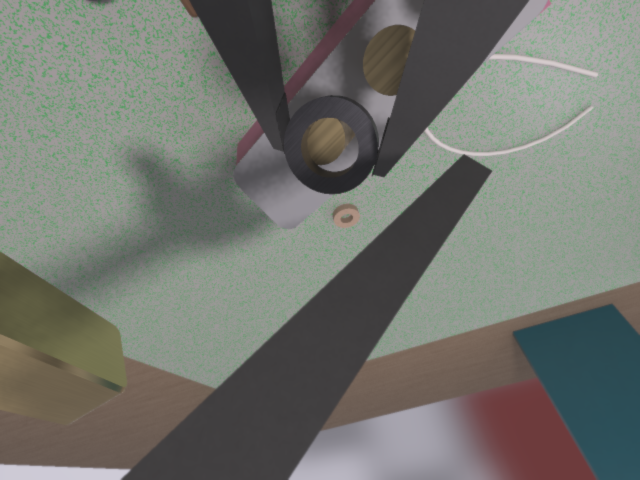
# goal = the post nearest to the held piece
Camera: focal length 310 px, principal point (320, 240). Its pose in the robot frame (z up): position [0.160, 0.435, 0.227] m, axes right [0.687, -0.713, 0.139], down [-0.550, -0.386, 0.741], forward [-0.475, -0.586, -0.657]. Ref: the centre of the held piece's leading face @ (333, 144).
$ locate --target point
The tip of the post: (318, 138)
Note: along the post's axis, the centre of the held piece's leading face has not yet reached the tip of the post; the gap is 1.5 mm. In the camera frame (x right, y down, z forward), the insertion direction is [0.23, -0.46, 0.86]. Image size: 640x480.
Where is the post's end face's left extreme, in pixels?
(293, 137)
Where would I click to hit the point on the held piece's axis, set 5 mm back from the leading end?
(331, 146)
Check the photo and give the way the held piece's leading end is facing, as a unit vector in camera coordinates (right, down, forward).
[0.23, -0.46, 0.86]
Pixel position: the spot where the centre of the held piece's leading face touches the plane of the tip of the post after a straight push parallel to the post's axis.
(334, 143)
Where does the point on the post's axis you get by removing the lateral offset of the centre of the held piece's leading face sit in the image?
(318, 139)
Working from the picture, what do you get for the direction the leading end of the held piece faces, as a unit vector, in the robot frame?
[0.00, -0.49, -0.87]
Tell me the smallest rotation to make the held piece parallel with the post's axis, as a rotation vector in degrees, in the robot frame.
[0, 0, 0]
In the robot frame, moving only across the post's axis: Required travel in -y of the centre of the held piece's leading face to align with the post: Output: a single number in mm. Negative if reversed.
-5.3
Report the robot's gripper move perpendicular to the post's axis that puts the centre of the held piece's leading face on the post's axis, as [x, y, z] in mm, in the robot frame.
[-3.6, 5.3, -2.9]
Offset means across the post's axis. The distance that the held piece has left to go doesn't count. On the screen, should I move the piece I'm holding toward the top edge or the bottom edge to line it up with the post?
top
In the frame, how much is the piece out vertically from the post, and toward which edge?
1.7 mm, toward the bottom edge
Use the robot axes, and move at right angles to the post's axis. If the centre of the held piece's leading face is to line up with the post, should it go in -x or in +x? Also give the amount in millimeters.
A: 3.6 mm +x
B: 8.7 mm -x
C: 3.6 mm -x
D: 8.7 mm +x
C
